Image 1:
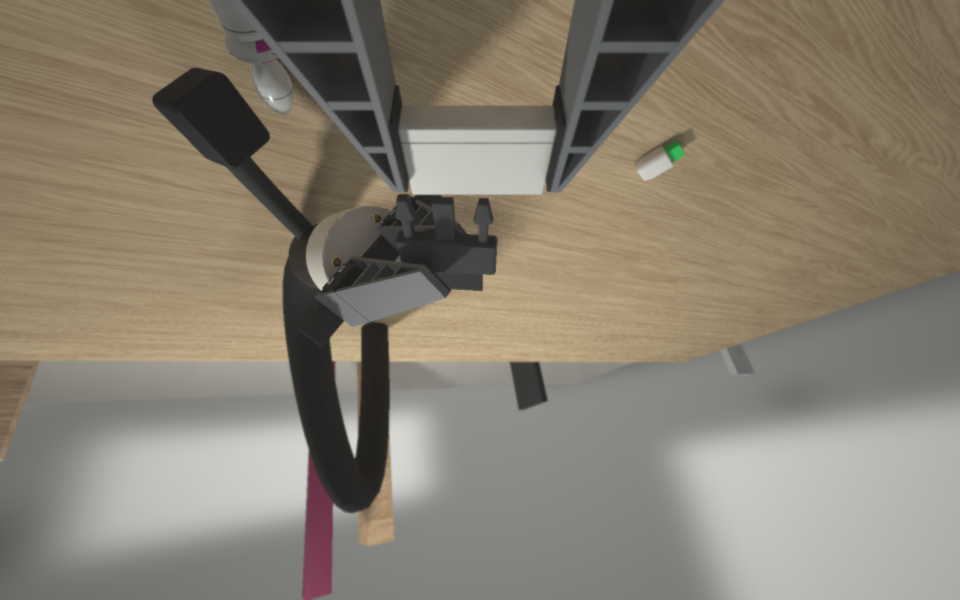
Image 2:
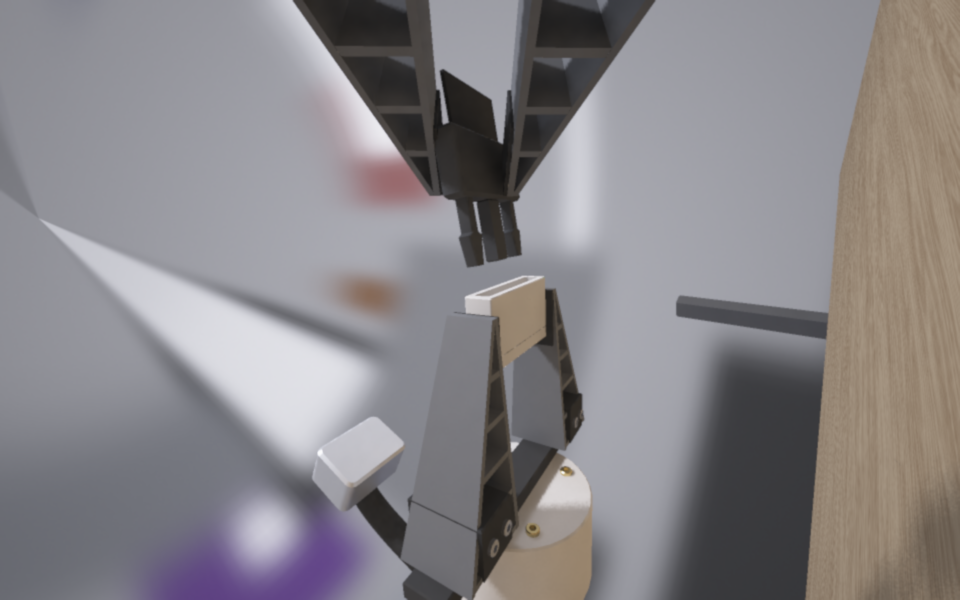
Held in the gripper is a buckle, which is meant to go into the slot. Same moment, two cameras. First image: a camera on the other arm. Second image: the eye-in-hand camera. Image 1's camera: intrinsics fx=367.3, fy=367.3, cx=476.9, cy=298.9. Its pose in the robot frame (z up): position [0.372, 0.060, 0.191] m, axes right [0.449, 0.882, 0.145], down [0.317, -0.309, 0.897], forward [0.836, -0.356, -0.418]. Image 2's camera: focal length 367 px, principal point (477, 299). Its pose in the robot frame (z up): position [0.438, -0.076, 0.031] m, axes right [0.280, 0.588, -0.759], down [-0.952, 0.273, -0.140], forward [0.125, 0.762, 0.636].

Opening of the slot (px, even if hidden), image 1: (477, 183)
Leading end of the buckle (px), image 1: (442, 199)
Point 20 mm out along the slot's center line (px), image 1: (477, 222)
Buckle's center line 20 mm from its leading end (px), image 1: (446, 239)
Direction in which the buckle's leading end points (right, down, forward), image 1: [-0.01, -0.59, -0.81]
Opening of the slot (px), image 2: (509, 285)
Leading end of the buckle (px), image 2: (497, 260)
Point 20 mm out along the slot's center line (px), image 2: (507, 227)
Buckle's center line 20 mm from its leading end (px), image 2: (486, 196)
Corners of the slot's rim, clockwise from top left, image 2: (473, 295), (525, 276), (538, 277), (488, 296)
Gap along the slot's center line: 10.3 mm
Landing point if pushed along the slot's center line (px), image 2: (498, 292)
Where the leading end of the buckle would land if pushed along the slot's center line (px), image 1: (439, 178)
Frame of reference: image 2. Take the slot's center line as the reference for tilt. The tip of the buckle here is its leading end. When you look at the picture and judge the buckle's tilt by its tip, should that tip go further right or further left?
The tip should go further left.
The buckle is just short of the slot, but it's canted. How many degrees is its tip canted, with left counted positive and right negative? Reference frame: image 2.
-7°
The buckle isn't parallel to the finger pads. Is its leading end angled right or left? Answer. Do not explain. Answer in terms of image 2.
Right
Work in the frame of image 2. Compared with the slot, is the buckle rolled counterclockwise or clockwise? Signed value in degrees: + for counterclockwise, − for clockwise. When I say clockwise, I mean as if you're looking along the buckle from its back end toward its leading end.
5
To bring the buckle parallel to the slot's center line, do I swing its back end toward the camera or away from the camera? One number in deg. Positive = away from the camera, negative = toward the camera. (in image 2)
-4
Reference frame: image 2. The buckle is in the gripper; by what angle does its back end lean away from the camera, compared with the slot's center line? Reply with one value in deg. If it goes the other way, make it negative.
4
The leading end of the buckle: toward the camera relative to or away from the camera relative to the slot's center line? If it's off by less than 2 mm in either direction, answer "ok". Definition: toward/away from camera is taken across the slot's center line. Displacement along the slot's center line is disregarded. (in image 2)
Toward
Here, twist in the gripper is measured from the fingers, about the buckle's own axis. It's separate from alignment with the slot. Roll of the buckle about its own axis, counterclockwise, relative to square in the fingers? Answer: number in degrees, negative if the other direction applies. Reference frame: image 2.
-29
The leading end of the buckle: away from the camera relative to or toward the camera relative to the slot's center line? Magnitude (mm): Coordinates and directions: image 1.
3.5 mm away
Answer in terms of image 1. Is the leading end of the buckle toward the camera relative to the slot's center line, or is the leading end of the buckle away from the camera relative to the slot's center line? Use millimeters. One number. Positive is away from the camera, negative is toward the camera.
3.5
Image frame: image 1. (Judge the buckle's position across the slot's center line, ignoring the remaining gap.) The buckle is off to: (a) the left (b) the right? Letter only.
a
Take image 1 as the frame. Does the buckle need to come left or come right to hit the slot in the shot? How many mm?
Right, 12.3 mm
